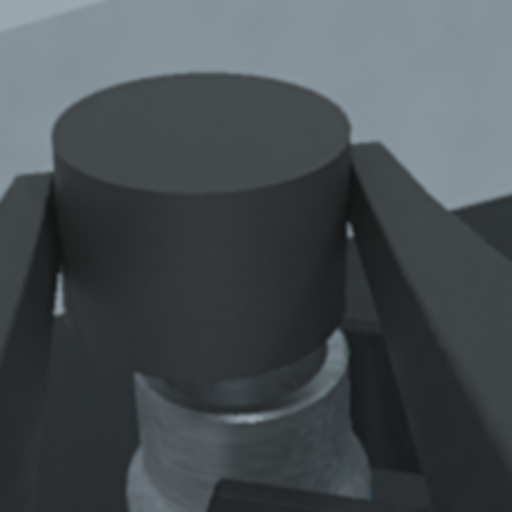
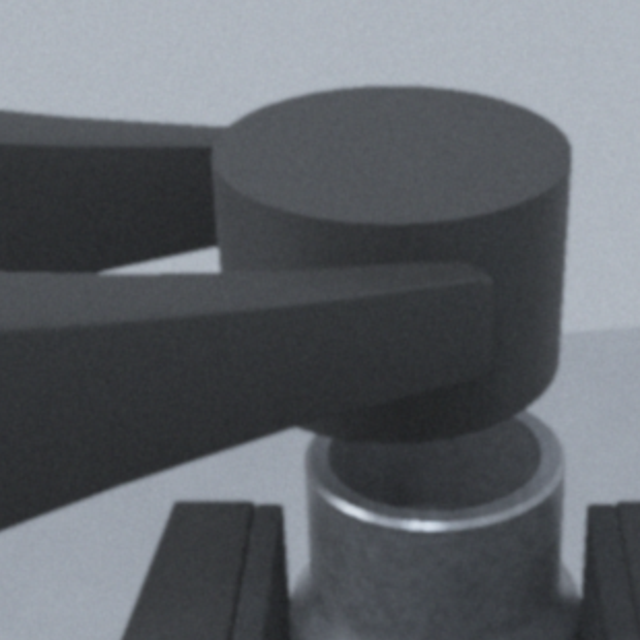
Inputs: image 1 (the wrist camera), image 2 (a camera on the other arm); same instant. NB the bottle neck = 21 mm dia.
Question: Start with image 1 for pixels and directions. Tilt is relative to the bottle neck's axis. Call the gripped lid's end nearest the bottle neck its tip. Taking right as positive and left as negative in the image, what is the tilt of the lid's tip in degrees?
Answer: -3°
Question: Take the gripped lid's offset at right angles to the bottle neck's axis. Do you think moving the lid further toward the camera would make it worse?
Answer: Yes
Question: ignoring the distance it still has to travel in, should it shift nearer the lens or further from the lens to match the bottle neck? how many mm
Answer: further from the lens, 2.6 mm
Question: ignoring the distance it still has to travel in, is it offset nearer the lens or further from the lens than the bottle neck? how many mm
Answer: nearer the lens, 2.6 mm
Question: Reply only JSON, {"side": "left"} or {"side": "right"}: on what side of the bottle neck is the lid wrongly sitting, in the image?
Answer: {"side": "left"}
